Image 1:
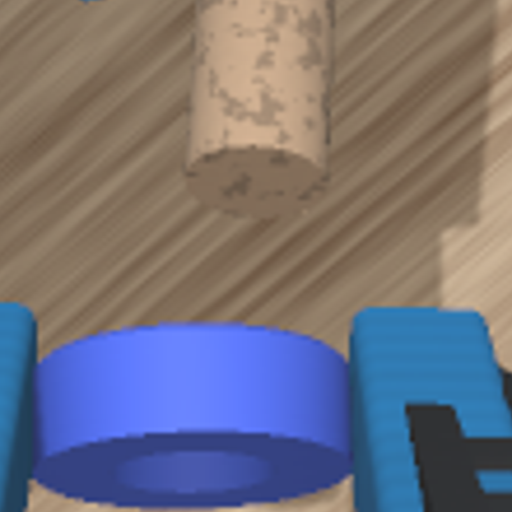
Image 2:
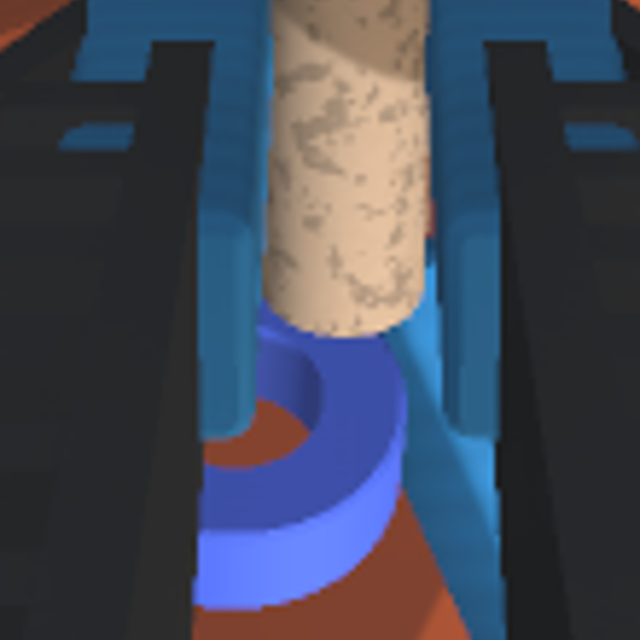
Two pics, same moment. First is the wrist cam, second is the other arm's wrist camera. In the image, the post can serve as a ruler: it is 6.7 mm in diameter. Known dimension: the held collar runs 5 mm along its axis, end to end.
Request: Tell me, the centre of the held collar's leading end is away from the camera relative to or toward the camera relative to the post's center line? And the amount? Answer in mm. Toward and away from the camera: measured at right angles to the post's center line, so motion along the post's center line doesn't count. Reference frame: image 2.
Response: away, 1.9 mm
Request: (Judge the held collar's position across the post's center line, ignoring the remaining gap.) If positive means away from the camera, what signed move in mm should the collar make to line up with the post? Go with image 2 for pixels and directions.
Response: -1.9 mm
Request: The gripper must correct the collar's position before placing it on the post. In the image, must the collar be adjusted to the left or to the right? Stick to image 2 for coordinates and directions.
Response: To the right
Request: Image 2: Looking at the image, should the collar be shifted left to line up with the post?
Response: No
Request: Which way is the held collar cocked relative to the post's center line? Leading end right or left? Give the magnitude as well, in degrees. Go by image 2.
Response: right, 2°
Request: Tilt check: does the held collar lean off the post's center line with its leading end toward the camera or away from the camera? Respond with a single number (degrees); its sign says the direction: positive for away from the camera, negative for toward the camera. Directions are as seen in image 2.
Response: -10
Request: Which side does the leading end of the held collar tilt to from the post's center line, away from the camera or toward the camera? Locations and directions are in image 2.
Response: toward
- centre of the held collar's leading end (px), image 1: (190, 368)
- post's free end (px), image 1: (255, 182)
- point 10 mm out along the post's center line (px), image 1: (244, 375)
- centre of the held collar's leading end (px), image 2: (235, 394)
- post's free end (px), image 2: (342, 282)
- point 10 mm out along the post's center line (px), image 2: (339, 463)
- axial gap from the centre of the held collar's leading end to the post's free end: 7.8 mm
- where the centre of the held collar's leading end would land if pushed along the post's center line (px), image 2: (234, 252)
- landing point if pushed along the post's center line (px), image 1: (200, 222)
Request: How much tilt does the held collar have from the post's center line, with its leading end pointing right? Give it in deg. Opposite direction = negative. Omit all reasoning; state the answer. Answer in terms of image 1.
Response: -5
